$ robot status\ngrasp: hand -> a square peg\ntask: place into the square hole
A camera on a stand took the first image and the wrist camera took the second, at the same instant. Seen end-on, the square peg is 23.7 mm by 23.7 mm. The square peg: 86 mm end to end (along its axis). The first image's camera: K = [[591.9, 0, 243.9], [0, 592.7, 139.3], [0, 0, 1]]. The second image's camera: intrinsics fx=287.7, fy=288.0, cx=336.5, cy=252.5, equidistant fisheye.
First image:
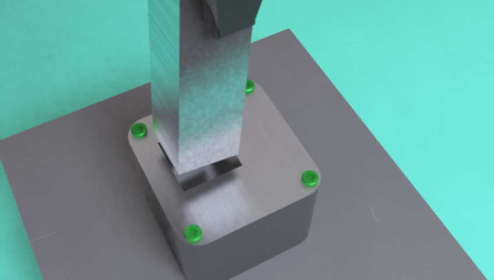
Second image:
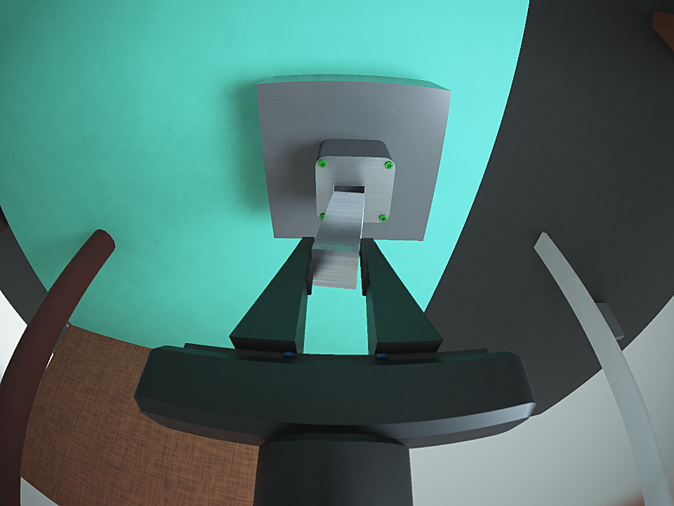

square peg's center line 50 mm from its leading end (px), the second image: (341, 236)

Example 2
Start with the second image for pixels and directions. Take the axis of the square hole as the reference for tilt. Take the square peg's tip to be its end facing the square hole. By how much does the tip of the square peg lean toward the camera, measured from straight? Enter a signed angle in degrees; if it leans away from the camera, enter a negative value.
-8.8°

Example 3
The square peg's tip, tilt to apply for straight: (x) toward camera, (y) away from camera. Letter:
x
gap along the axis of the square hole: 9 mm

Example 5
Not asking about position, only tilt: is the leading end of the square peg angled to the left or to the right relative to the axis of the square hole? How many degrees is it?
right, 5.7°
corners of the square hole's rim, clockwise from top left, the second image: (333, 185), (364, 186), (362, 212), (333, 212)
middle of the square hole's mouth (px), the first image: (199, 154)
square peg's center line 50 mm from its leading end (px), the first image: (198, 31)
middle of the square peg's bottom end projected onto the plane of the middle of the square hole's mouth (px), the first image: (196, 155)
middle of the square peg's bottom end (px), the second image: (348, 206)
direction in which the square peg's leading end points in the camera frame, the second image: [0.12, -0.52, 0.84]
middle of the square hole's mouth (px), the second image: (348, 199)
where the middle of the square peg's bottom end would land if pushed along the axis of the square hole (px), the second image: (348, 200)
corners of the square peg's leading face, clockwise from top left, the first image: (152, 130), (209, 112), (238, 154), (178, 174)
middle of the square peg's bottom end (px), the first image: (195, 142)
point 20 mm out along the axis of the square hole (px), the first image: (196, 123)
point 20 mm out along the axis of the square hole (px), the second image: (349, 212)

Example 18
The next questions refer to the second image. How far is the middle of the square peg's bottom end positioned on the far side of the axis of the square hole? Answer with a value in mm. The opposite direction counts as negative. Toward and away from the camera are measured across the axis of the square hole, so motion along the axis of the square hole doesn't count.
1

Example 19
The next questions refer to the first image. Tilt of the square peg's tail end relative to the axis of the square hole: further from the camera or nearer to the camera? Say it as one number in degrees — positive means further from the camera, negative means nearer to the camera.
8.9
